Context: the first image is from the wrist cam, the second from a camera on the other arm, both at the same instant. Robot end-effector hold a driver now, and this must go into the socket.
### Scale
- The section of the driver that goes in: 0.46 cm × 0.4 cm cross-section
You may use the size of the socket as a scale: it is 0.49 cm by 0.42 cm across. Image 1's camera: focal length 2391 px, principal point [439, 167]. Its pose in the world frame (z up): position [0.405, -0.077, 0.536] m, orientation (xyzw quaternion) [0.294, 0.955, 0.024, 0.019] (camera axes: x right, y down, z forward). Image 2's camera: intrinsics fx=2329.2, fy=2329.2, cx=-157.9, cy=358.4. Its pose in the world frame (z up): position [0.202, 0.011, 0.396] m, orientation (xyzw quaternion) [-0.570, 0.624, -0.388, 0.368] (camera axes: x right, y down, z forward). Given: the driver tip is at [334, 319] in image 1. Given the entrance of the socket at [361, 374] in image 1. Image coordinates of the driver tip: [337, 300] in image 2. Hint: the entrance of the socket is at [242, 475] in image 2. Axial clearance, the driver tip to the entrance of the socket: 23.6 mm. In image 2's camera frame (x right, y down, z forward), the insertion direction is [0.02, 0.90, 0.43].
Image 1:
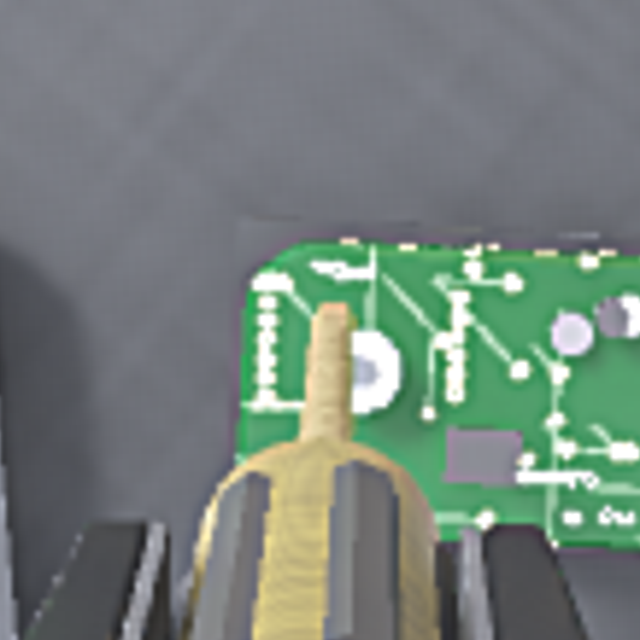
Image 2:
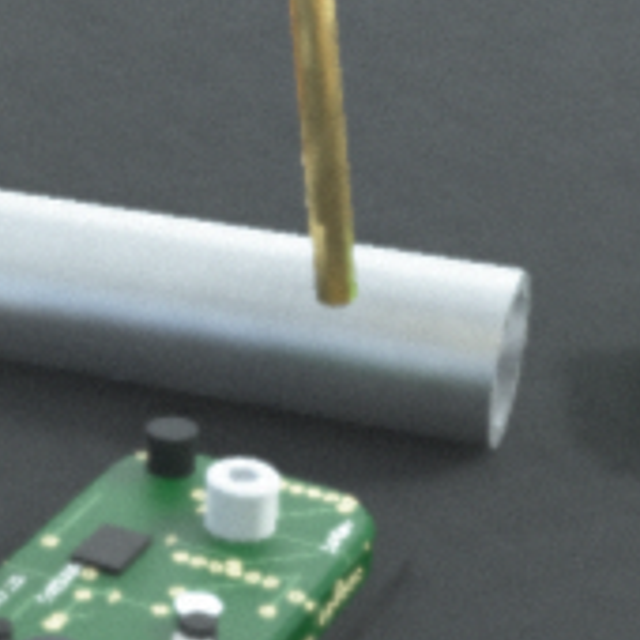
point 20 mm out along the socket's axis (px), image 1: [351, 401]
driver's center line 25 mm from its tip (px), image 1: [330, 388]
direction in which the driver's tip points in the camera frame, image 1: [-0.03, -0.20, 0.98]
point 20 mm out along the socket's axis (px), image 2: [252, 319]
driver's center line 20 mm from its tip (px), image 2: [323, 132]
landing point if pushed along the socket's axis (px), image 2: [322, 487]
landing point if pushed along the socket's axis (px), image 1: [348, 294]
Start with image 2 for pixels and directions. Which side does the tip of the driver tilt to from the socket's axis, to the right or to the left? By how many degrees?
8 degrees right
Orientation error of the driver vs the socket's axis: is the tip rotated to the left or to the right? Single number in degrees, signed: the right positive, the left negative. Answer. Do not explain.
8
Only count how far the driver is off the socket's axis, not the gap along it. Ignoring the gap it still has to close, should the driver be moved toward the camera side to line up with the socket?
No
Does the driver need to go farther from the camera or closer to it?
Farther from the camera, by 1.4 mm.
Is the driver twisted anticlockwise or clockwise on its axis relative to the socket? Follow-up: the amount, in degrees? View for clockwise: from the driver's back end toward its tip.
Can't tell exactly from this view: somewhere between 5 degrees clockwise and 29 degrees anticlockwise. A closer look or another angle would help.
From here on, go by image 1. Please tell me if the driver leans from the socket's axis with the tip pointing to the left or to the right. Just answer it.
left
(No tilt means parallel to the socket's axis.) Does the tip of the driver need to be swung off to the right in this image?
Yes.
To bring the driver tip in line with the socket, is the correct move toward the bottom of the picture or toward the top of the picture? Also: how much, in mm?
9.2 mm down
